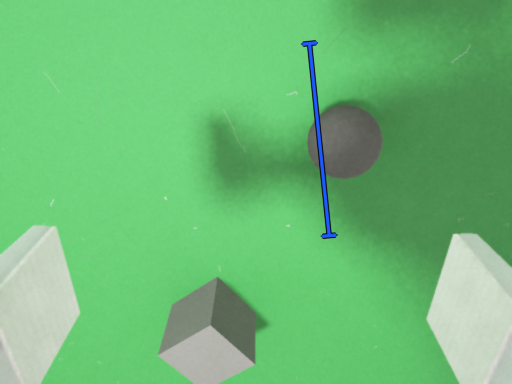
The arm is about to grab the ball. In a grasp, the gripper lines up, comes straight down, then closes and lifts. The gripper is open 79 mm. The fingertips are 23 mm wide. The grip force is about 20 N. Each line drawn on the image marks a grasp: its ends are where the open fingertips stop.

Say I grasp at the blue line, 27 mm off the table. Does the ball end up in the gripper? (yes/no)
no
